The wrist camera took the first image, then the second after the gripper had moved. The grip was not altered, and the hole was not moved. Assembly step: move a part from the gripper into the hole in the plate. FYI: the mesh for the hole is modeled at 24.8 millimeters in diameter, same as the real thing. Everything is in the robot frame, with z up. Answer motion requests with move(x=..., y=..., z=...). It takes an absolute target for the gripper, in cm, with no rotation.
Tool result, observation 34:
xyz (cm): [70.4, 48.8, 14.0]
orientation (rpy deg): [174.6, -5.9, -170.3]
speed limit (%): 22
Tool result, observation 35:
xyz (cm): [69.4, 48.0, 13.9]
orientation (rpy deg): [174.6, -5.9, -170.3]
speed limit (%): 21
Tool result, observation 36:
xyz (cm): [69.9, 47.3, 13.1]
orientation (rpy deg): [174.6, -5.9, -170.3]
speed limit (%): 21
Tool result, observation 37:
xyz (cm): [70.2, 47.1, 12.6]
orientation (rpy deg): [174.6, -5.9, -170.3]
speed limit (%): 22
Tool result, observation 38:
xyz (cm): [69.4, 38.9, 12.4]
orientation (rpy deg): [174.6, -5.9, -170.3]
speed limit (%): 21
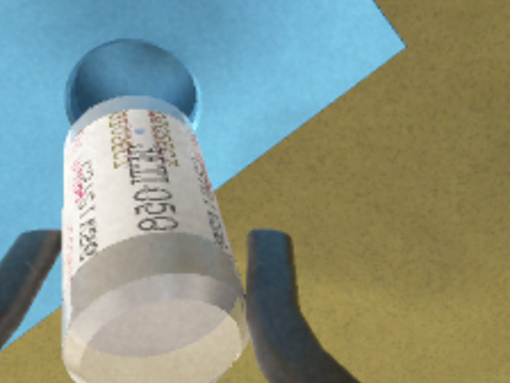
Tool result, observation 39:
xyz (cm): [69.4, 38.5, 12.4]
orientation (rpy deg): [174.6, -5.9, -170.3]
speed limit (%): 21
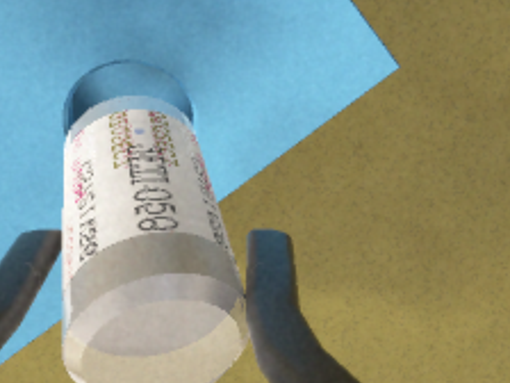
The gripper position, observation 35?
[69.4, 48.0, 13.9]

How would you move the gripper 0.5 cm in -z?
move(x=69.4, y=38.5, z=11.9)

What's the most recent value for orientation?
[174.6, -5.9, -170.3]

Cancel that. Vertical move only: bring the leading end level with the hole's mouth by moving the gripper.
move(x=69.4, y=38.5, z=11.1)
